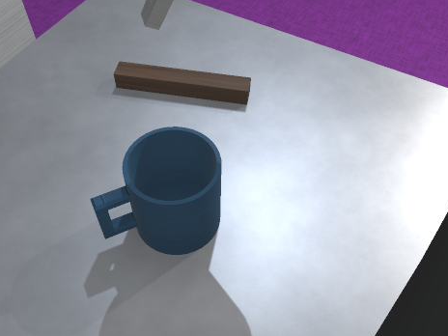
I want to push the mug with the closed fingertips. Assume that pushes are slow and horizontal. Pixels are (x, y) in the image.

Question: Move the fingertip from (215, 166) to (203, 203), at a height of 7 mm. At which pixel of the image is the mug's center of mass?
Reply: (168, 198)

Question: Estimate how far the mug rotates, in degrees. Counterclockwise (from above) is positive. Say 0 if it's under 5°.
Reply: -20
